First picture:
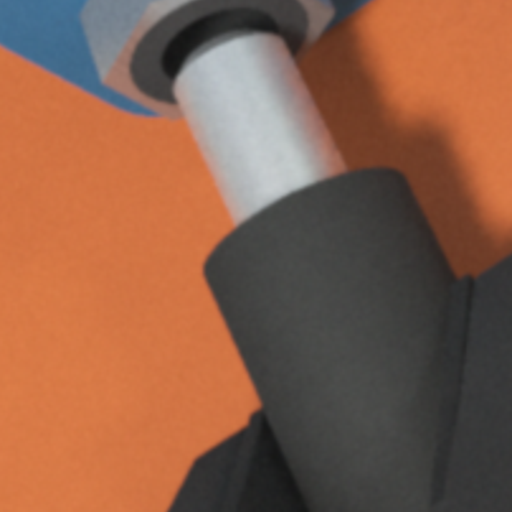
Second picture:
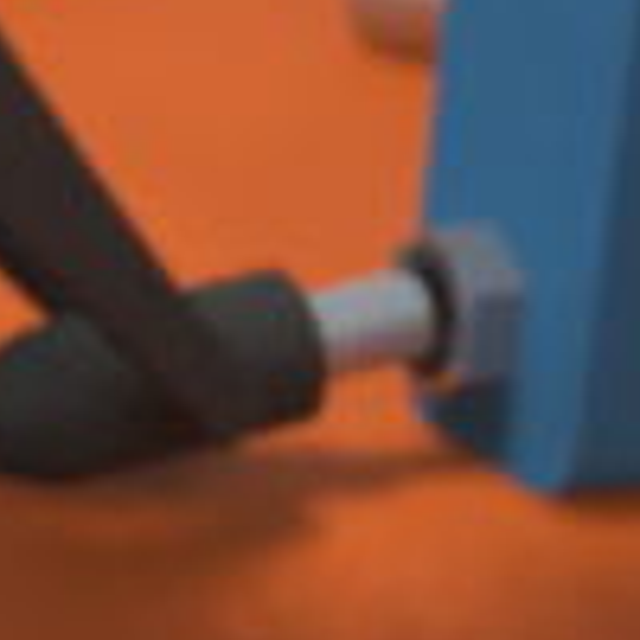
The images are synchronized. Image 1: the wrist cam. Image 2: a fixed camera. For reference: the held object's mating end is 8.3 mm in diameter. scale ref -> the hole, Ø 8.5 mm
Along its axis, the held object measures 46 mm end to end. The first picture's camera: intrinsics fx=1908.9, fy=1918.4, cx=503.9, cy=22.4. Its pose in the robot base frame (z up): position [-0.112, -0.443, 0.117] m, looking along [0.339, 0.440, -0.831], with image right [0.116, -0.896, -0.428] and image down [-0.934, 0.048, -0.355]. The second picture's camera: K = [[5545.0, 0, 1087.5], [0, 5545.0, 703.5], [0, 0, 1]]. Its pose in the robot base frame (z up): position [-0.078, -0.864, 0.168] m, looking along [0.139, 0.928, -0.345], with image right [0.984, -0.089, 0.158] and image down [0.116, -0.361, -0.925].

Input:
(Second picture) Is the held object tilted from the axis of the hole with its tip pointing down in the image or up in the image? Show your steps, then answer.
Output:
Tip at (420, 312)
30 mm back along its center line: (131, 384)
If it were straight, that would be at (132, 328)
The difference has a component of 55.7 px down in the image
At about 11.18 px/mm, that's 55.7 / 11.18 = 5.0 mm
Its back end leans asin(5.0 / 30) = 10° that way, so its tip points up in the image
Answer: Up

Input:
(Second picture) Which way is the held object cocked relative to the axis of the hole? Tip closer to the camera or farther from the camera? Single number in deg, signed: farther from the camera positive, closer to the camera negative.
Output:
-3
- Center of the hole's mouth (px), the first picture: (220, 47)
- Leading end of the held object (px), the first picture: (222, 54)
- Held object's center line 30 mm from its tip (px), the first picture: (410, 445)
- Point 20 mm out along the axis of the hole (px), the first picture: (314, 290)
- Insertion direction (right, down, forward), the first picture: [-0.38, -0.77, 0.52]
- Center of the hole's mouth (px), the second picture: (426, 312)
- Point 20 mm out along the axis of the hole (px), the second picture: (236, 323)
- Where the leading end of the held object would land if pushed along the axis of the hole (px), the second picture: (426, 311)
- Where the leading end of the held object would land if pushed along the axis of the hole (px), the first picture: (219, 46)
